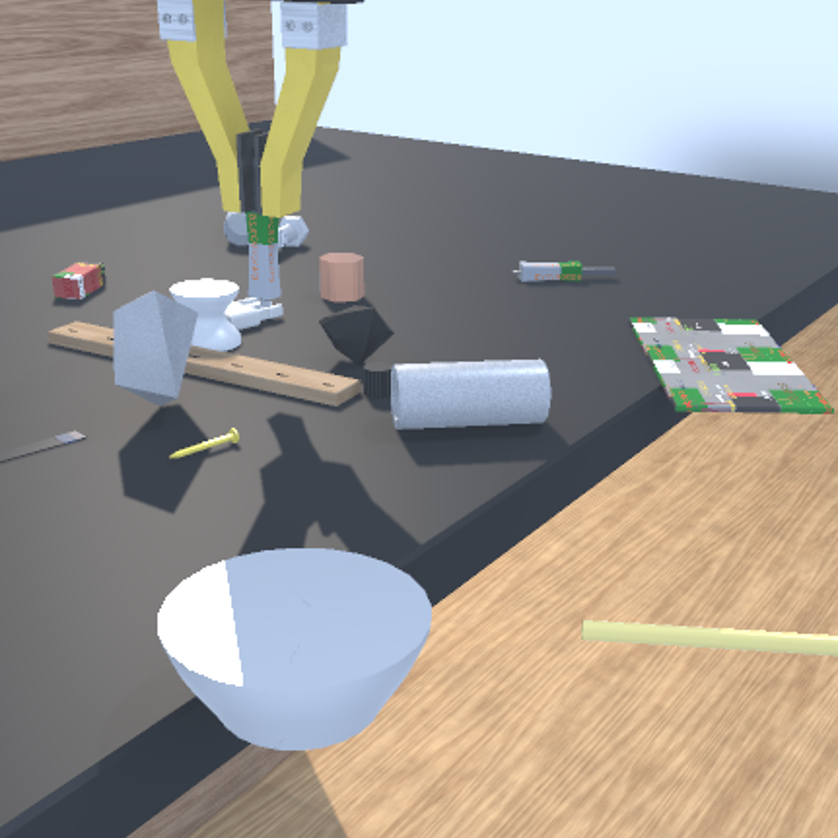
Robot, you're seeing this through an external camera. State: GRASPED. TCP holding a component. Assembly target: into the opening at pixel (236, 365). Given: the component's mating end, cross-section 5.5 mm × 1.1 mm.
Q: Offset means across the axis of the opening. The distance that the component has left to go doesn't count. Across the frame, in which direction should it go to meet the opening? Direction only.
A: left

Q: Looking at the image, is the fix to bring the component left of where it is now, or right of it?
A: The fix is to bring it left.
